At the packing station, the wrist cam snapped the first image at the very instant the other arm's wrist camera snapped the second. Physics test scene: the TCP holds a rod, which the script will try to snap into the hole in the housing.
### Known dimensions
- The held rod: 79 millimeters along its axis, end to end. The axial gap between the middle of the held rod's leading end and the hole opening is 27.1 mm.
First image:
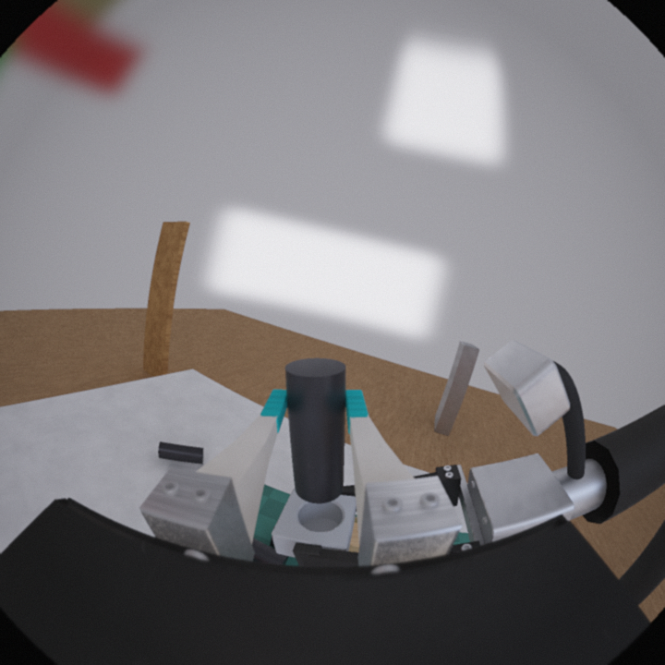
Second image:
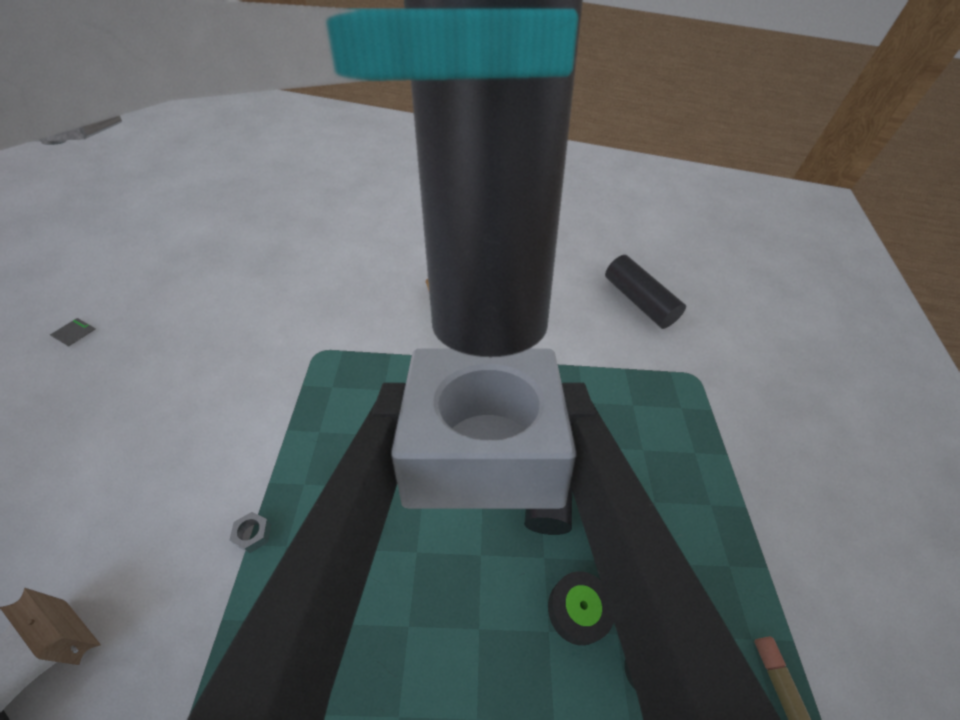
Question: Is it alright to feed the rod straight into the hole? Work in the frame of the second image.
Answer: Yes. It's lined up and straight, so slide it straight in.
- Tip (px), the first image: [319, 486]
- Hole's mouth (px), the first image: [320, 514]
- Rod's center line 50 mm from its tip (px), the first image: [316, 417]
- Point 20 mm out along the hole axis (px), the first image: [319, 494]
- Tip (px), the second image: [489, 321]
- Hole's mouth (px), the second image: [489, 398]
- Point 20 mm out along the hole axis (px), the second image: [489, 344]
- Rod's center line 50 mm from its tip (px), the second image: [492, 99]
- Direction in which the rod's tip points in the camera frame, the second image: [0.00, 0.78, 0.62]
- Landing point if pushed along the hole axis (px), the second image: [489, 398]
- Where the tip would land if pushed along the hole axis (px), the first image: [320, 514]
